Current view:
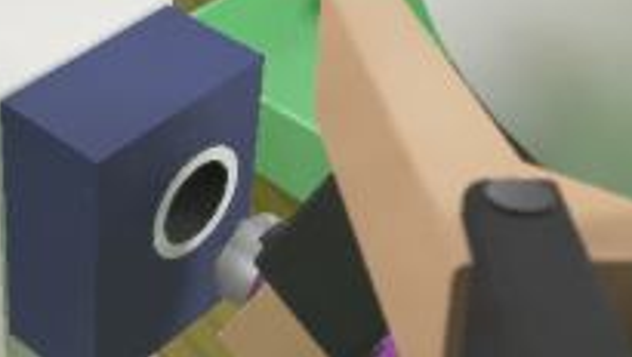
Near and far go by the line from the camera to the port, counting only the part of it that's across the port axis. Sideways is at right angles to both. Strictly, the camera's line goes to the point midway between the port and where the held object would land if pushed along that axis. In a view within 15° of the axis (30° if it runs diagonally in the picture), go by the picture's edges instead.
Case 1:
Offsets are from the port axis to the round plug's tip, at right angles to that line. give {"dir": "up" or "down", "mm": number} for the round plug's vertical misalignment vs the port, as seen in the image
{"dir": "down", "mm": 3.1}

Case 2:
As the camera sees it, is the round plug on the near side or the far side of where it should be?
the far side

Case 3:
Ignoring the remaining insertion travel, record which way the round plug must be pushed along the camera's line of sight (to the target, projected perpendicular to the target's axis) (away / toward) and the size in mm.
Toward, 5.2 mm
